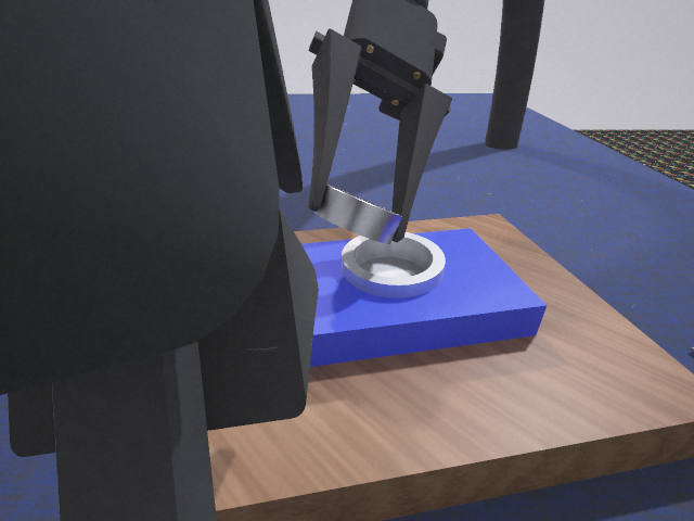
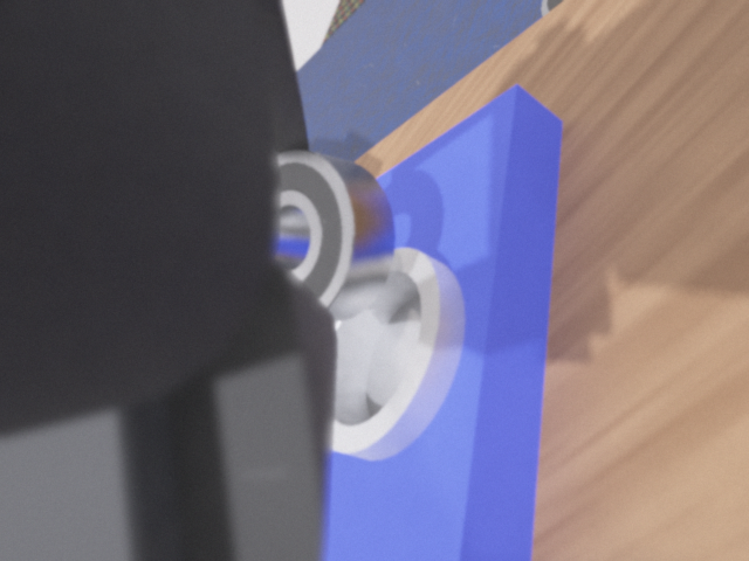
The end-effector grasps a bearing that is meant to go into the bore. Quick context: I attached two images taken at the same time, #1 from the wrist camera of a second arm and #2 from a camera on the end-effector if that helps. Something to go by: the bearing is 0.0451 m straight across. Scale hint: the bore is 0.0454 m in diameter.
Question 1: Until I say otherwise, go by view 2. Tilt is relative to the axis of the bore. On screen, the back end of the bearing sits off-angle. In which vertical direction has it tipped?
Down

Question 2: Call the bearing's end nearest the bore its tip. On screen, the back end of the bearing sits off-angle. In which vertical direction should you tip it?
Up

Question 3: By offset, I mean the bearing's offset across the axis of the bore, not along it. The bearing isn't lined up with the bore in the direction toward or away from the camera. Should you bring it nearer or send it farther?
Nearer

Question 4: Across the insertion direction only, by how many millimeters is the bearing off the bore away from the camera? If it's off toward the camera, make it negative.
+8 mm

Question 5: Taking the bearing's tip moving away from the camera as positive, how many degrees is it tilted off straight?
26°

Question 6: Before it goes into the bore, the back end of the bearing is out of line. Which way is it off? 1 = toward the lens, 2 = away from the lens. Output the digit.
1

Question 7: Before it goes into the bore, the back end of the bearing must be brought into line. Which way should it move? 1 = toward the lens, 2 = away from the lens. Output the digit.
2

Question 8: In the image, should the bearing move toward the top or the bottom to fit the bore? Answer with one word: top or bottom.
bottom

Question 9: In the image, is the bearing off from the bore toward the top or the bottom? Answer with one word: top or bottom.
top

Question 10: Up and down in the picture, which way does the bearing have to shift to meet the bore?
Down
